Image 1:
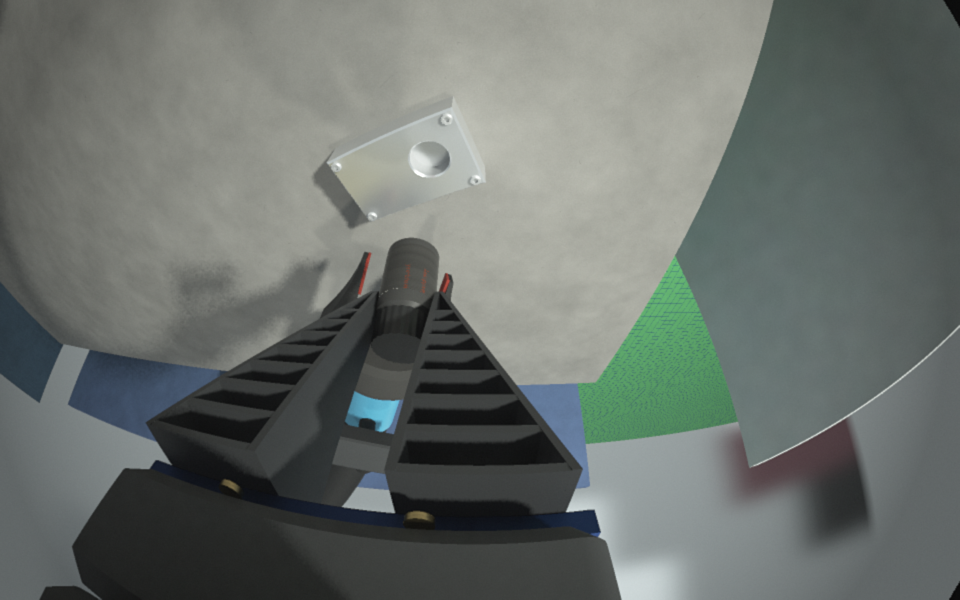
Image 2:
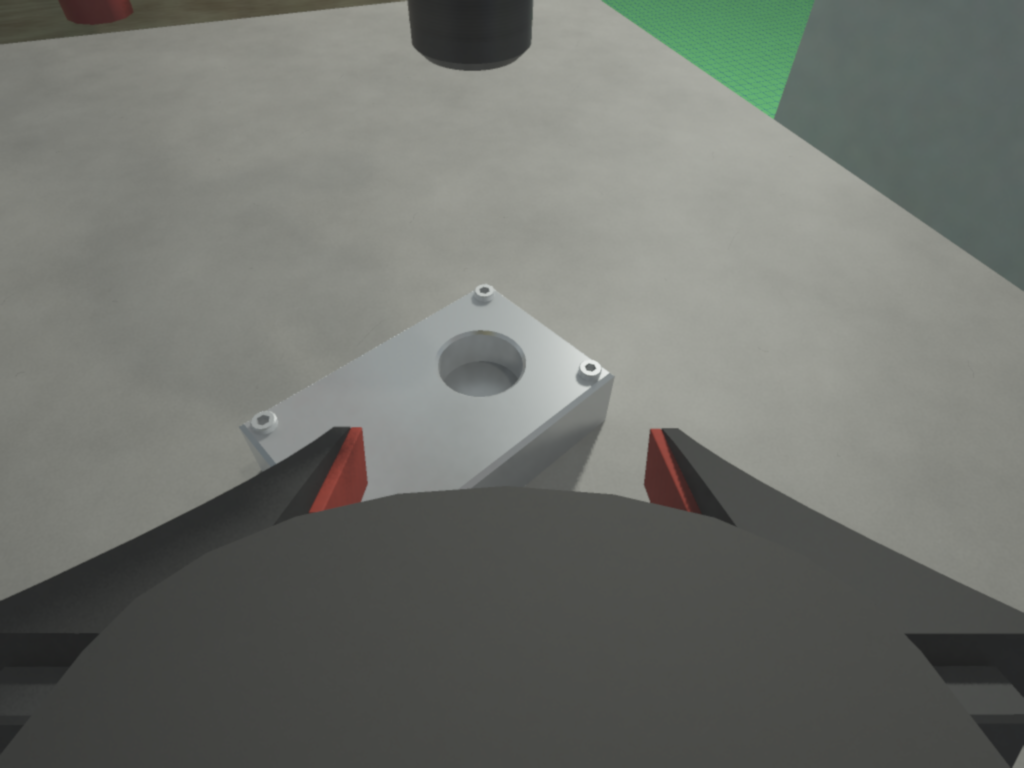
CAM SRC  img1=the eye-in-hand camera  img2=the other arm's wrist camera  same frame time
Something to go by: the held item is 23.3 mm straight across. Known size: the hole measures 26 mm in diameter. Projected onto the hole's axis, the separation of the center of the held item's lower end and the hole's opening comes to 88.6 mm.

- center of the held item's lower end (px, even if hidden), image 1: (414, 253)
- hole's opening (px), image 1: (429, 159)
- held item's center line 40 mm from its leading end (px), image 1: (403, 327)
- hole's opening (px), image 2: (480, 362)
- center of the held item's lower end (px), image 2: (472, 51)
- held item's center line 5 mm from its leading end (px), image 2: (471, 23)
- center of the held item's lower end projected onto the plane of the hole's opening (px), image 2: (481, 359)
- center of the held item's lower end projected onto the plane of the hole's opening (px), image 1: (430, 158)
